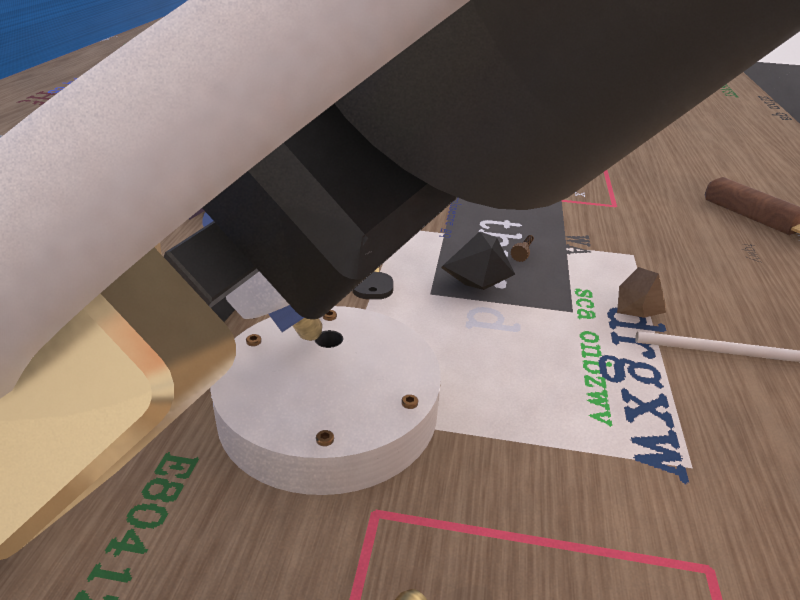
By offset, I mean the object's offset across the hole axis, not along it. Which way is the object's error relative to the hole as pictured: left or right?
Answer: Left
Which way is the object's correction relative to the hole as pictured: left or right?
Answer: Right
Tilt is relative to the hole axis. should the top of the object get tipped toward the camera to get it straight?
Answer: no
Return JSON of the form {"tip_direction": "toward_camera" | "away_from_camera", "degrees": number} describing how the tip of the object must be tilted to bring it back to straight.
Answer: {"tip_direction": "toward_camera", "degrees": 13.6}
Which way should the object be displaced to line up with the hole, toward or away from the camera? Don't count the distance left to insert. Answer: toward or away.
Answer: away
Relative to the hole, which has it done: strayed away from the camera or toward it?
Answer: toward
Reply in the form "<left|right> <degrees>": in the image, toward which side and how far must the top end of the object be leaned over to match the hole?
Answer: right 20.7
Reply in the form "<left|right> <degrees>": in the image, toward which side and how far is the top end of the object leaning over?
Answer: left 20.7
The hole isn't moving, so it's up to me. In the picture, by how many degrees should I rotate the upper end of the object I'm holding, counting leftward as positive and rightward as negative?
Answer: -20.7°
